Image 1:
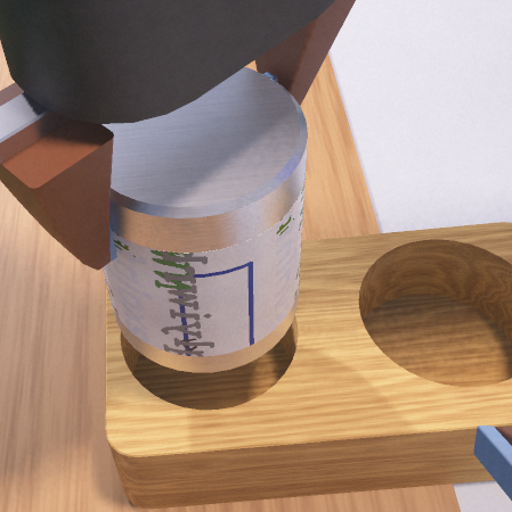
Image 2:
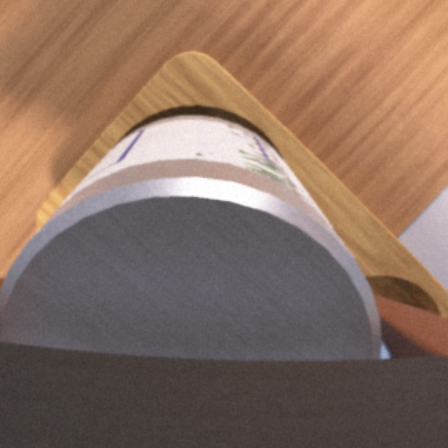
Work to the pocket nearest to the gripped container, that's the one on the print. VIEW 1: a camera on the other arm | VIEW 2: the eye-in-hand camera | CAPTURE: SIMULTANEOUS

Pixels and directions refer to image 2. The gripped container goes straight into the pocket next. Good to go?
Yes. It's lined up and straight, so slide it straight in.

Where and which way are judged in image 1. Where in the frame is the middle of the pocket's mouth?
(208, 329)

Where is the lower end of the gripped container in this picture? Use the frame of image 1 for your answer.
(204, 295)

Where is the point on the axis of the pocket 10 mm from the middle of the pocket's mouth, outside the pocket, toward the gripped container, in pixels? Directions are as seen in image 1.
(207, 314)

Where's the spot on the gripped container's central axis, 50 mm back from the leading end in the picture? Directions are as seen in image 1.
(195, 197)

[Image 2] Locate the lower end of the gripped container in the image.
(193, 224)

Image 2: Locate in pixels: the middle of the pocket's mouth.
(195, 203)

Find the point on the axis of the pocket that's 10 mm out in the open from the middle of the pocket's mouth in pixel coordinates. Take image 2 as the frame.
(194, 212)

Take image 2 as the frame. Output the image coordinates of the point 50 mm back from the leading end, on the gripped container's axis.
(189, 300)

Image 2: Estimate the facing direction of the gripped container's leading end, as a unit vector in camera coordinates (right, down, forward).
[-0.02, -0.20, 0.98]

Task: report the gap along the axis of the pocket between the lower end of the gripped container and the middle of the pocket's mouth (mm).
21.9 mm

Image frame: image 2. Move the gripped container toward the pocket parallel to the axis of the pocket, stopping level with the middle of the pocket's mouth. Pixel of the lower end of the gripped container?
(194, 203)

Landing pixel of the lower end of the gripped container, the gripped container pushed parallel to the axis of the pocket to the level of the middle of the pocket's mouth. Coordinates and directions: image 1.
(207, 330)
